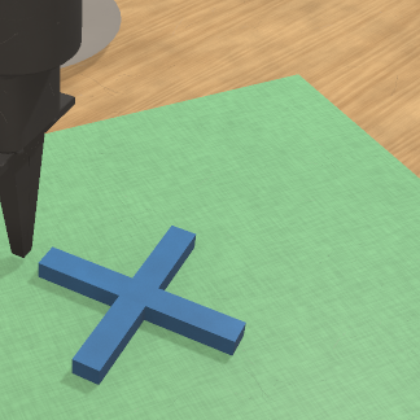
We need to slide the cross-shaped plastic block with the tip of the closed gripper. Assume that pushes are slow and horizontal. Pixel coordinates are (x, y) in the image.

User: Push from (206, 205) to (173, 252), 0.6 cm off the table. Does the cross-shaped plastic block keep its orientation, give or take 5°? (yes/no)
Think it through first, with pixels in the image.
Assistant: In the image, it goes mostly down.
The center of mass is at (138, 298).
The push's line passes through the center of mass.
Pushing down, through the center of mass, slides it with almost no turn.
Answer: yes
